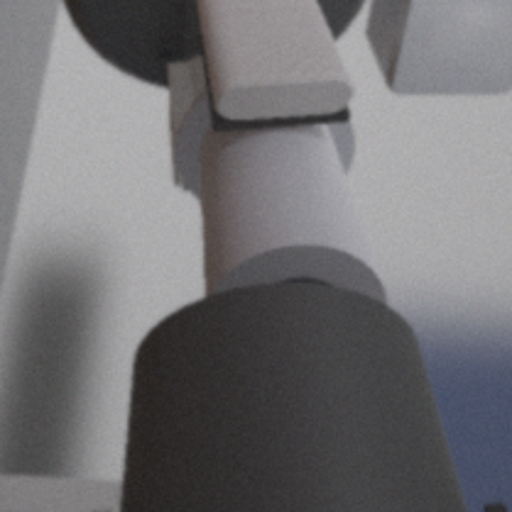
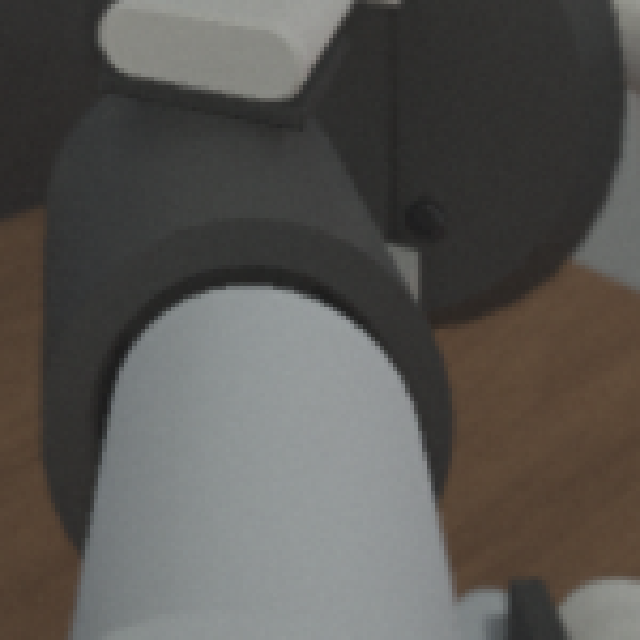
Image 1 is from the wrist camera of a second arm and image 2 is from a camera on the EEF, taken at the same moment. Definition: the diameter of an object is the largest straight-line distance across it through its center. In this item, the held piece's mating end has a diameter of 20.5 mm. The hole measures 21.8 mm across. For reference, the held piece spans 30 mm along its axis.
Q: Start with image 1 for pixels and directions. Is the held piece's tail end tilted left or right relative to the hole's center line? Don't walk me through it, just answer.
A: Left
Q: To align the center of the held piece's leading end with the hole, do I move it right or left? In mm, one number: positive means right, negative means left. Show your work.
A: Leading end at [297, 316], hole at [276, 368]
Gap along the axis ≈ 5.2 mm
Pushed straight in, it lands at [303, 367]
Its miss has a component of 27.6 px right
Scale that way ≈ 9.6 px/mm
Offset = 27.6 / 9.6 = 2.9 mm
=> -2.9
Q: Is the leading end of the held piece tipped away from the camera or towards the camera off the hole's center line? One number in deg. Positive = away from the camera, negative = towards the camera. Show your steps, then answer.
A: Leading end at [297, 316]
20 mm back along its center line: [273, 188]
If it were straight, that would be at [277, 169]
The difference has a component of 16.5 px away from the camera
At about 4.78 px/mm, that's 16.5 / 4.78 = 3.5 mm
Its tail end leans asin(3.5 / 20) = 10° that way, so its leading end points towards the camera
=> -10
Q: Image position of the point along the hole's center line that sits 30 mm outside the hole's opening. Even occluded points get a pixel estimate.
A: [254, 143]
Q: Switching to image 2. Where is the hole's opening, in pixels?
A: [248, 427]
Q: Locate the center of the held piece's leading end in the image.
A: [263, 440]
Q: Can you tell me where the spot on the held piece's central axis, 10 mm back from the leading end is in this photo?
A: [264, 571]
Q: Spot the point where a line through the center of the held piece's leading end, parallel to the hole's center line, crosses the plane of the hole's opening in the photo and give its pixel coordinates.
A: [249, 386]
